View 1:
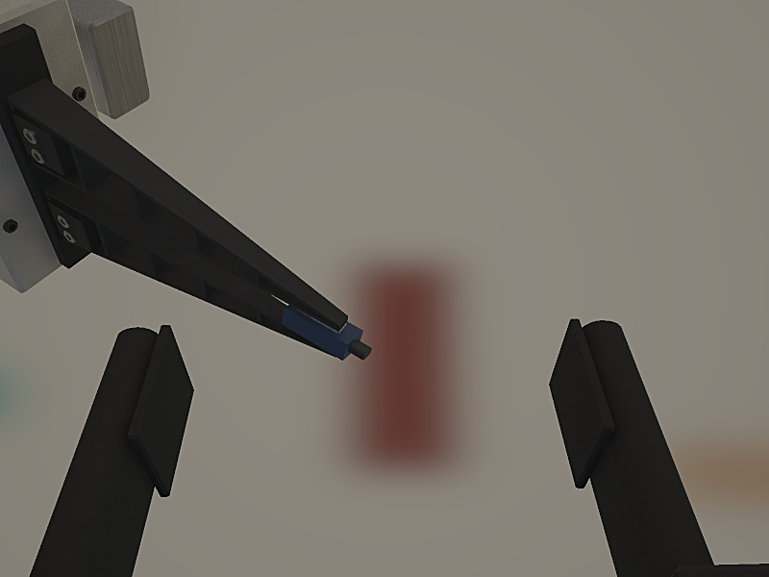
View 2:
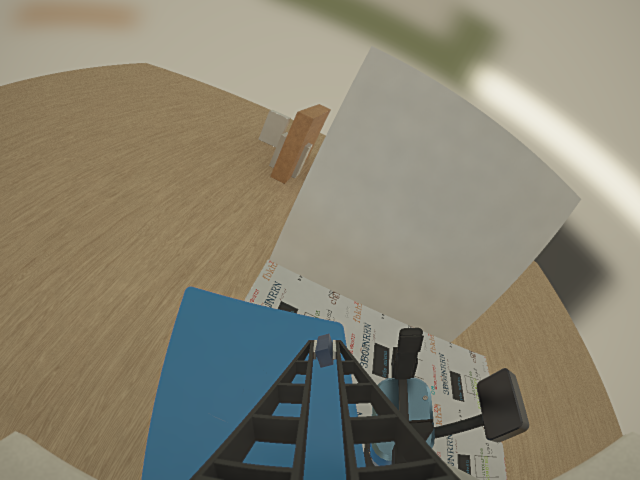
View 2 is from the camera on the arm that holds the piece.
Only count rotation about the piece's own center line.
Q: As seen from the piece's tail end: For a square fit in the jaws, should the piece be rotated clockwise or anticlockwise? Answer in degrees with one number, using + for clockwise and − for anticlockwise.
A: 17.4
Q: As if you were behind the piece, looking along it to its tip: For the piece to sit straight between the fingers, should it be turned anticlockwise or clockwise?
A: Clockwise
